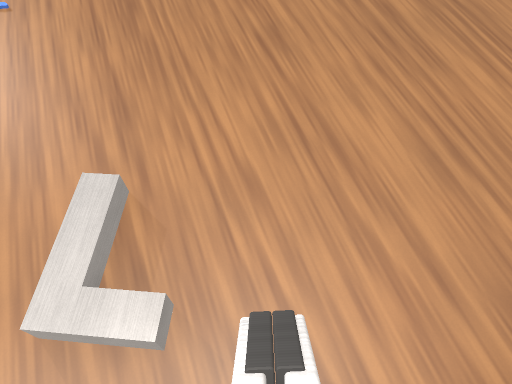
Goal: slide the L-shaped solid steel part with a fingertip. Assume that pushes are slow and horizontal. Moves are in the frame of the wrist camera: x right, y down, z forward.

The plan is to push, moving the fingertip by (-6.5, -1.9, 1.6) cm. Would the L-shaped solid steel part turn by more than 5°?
No

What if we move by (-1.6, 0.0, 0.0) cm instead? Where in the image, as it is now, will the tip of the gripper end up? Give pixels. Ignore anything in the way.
(231, 336)

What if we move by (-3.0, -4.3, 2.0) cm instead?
(202, 220)

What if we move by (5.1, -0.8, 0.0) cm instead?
(405, 315)
